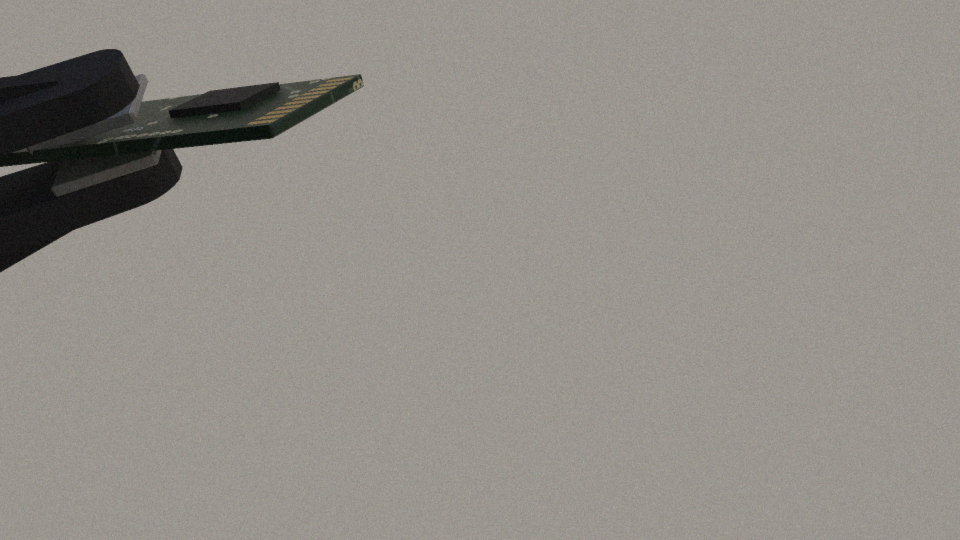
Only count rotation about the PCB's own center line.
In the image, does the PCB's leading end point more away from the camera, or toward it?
toward

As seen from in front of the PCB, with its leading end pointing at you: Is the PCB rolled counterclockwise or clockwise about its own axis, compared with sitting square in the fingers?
clockwise

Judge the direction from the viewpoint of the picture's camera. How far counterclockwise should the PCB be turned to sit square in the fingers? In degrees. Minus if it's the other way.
17

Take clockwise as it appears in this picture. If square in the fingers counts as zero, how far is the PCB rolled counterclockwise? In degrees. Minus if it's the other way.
-17
